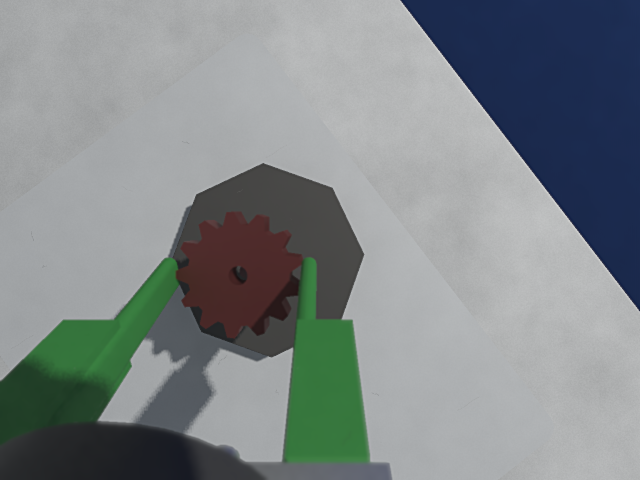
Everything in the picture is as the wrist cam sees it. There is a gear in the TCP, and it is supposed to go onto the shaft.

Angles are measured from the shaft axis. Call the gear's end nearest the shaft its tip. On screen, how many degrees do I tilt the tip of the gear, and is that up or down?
6°, down
